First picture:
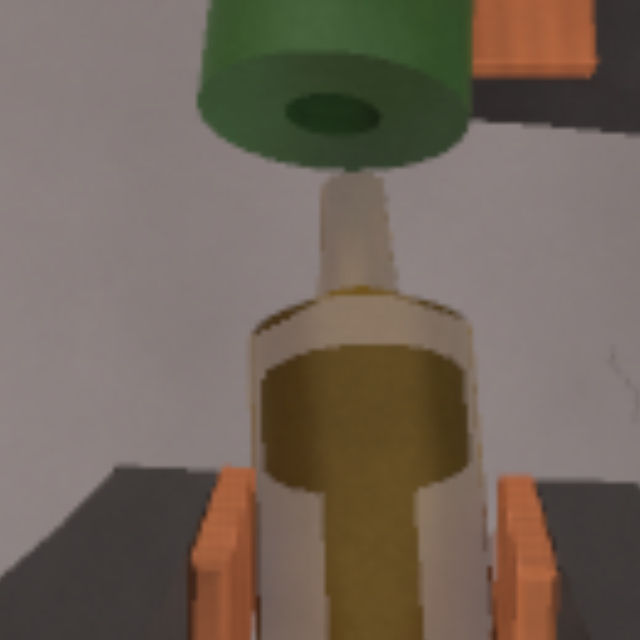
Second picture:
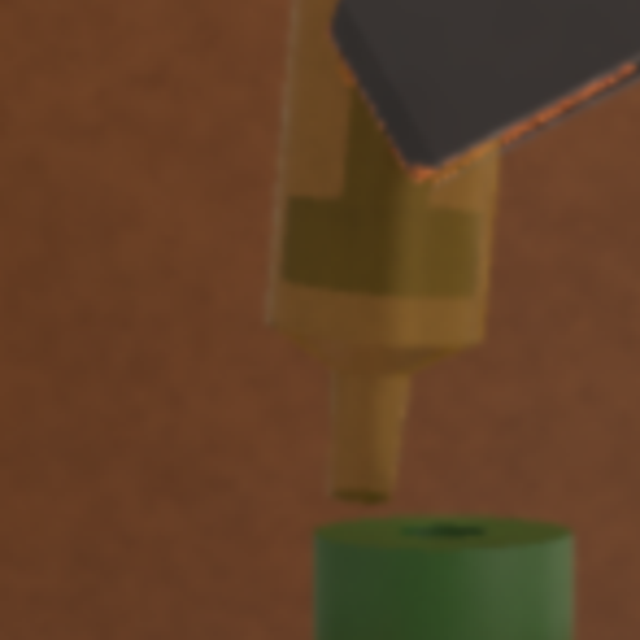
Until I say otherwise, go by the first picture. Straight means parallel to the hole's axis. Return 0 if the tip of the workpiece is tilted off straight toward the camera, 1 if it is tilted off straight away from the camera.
1
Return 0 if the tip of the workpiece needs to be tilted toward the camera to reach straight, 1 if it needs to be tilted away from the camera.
0
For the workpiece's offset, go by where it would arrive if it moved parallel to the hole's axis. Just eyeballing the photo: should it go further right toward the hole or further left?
It should go further left.
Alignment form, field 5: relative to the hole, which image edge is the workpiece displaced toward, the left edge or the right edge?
Right edge
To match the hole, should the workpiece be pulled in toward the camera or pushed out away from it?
Pulled in
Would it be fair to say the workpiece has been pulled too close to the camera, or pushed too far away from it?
pushed
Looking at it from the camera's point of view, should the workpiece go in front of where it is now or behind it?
front
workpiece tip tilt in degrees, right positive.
-6
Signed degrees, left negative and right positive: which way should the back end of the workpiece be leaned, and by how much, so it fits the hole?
-6°
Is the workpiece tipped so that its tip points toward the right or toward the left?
Its tip points toward the left.
